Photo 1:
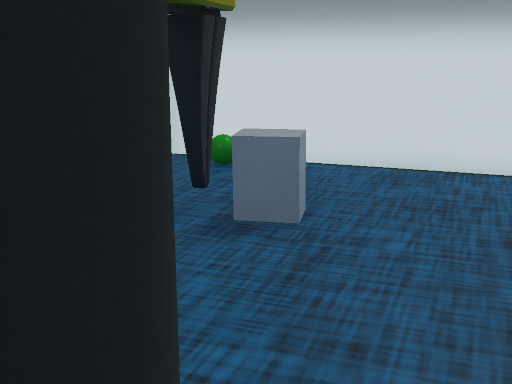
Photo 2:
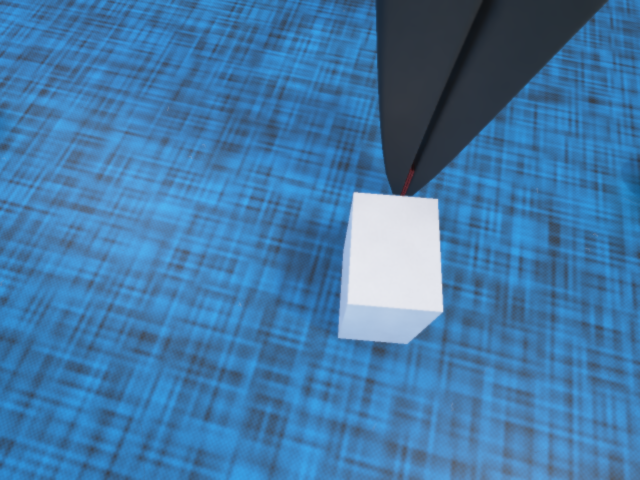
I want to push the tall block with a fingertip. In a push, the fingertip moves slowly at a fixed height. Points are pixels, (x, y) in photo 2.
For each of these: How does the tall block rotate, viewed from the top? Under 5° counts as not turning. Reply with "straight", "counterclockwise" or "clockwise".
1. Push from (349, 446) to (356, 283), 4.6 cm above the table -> clockwise
